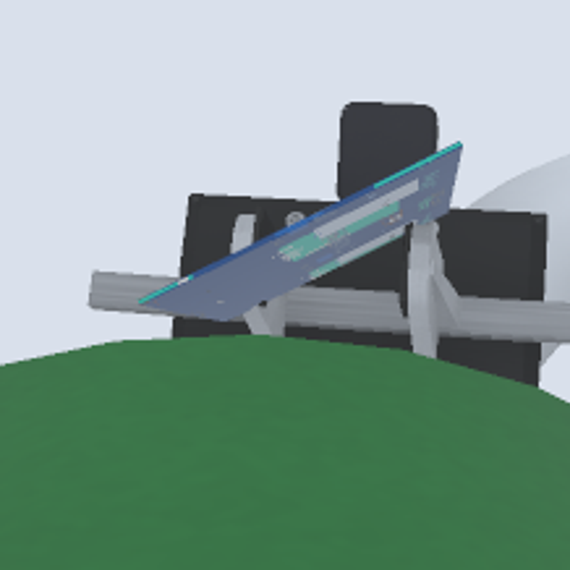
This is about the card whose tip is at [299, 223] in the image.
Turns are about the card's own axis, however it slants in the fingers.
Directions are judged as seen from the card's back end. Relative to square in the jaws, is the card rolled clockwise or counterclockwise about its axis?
clockwise

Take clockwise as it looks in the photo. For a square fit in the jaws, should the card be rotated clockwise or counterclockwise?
clockwise

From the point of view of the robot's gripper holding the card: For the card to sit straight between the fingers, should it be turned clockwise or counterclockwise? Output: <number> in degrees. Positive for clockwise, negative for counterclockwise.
-30

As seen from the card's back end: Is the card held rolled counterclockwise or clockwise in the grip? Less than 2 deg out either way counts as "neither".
clockwise
